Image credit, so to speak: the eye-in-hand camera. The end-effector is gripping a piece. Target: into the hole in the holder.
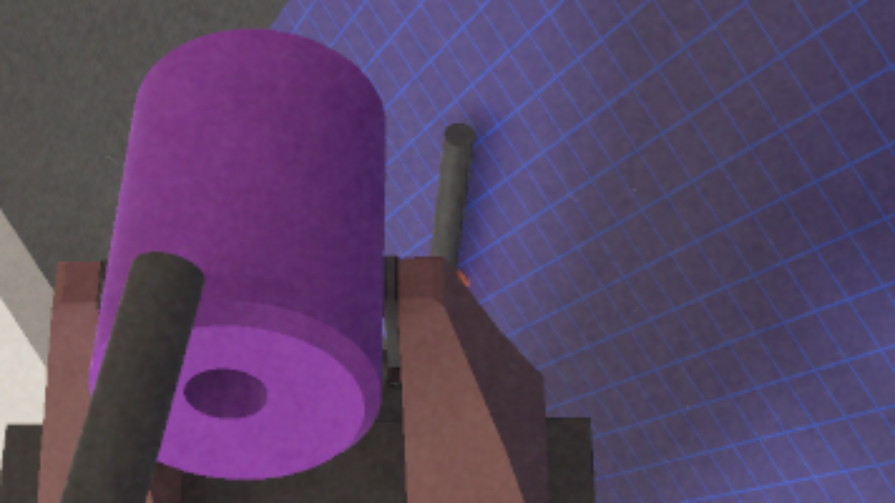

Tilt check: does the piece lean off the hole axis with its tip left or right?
right

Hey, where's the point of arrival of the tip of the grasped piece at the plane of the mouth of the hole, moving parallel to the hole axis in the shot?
(170, 254)

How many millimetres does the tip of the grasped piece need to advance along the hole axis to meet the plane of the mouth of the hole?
2.6 mm

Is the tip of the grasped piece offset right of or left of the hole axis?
left

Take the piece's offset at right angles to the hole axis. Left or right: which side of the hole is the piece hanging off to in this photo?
left

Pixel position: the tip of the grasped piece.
(168, 273)

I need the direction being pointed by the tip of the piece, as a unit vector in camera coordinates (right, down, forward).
[0.14, -0.82, 0.56]

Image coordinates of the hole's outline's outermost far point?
(222, 418)

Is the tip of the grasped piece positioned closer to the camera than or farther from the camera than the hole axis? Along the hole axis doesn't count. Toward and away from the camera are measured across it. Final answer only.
closer

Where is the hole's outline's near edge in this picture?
(229, 369)

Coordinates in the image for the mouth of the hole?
(226, 394)

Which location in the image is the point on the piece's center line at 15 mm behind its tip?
(132, 399)

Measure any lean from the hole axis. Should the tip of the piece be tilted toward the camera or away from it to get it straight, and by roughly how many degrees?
Away from the camera, 8.9°

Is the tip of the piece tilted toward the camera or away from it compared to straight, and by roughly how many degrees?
Toward the camera, 8.9°

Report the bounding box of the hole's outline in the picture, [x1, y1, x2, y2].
[183, 368, 268, 418]
